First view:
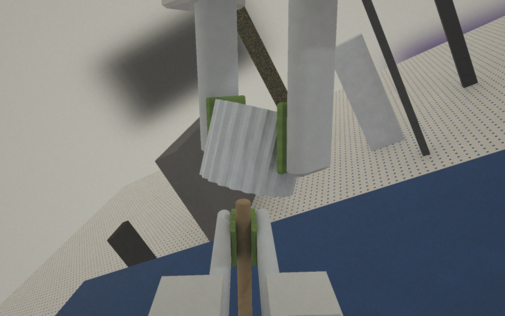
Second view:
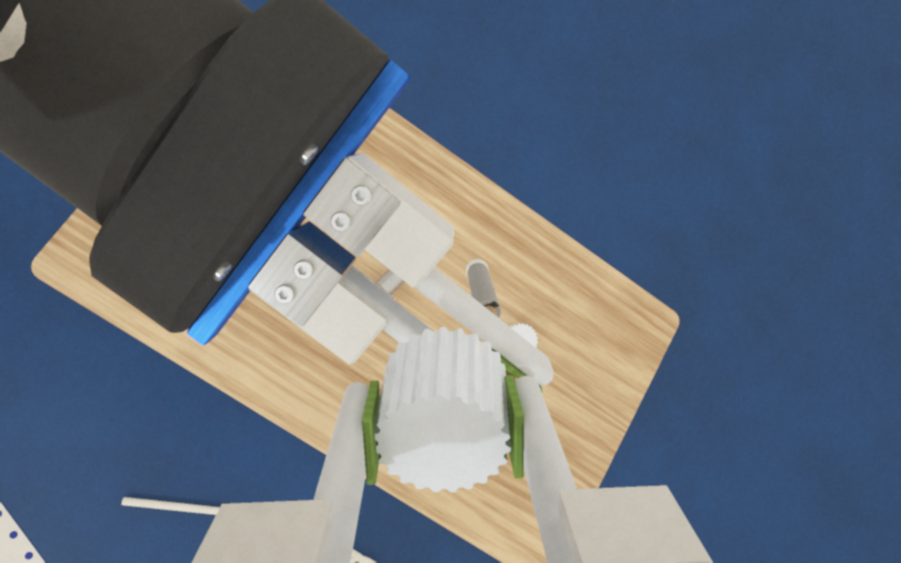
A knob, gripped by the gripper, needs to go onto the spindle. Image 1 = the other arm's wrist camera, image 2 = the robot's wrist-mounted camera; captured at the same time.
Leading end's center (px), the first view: (246, 183)
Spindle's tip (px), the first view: (243, 200)
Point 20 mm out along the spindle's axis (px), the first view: (241, 144)
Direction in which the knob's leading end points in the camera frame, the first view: [-0.22, 0.97, 0.11]
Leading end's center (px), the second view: (445, 375)
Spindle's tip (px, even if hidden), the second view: (509, 395)
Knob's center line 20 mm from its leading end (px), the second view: (441, 443)
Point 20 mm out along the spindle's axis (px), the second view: (521, 438)
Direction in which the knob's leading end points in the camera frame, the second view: [0.03, -0.53, 0.85]
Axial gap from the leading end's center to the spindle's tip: 13.0 mm
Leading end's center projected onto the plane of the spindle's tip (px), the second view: (444, 352)
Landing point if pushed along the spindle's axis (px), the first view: (247, 225)
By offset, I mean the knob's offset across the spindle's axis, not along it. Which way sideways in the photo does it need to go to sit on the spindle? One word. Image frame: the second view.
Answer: right
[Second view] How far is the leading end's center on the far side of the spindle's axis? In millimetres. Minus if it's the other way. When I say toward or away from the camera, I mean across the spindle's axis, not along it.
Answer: -14.4
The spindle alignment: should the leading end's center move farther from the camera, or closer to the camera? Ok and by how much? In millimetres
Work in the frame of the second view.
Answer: Farther, 14.4 mm
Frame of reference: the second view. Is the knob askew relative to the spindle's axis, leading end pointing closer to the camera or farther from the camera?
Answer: Closer
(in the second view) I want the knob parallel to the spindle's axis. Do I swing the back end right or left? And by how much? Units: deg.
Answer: Right, 6°
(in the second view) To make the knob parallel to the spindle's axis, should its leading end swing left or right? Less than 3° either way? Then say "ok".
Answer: Left
